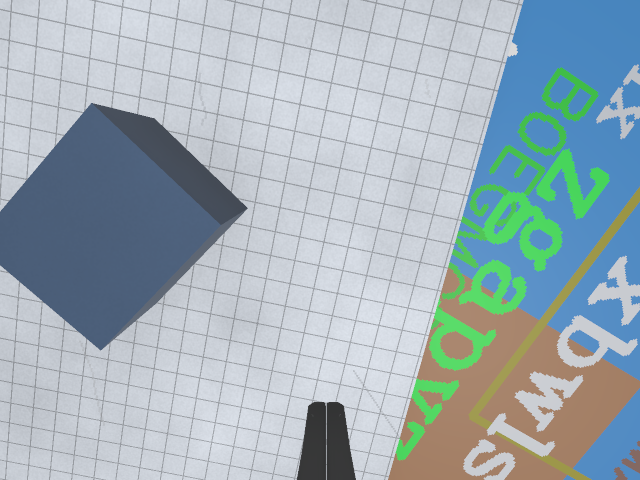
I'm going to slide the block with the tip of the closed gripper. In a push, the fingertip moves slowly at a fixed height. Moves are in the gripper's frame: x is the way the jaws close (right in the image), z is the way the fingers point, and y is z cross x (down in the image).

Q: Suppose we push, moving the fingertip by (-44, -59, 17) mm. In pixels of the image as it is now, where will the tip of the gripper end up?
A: (159, 201)

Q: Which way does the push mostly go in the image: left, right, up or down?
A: up

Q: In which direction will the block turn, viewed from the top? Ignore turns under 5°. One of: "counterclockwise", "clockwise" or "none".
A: counterclockwise

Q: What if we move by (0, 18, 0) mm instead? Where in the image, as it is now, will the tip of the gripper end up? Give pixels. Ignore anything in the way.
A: (326, 449)

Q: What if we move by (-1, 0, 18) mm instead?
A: (322, 364)

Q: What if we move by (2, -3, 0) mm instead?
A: (331, 401)

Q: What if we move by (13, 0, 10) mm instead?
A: (365, 382)

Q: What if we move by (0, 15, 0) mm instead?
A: (326, 443)

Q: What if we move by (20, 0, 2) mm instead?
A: (392, 404)
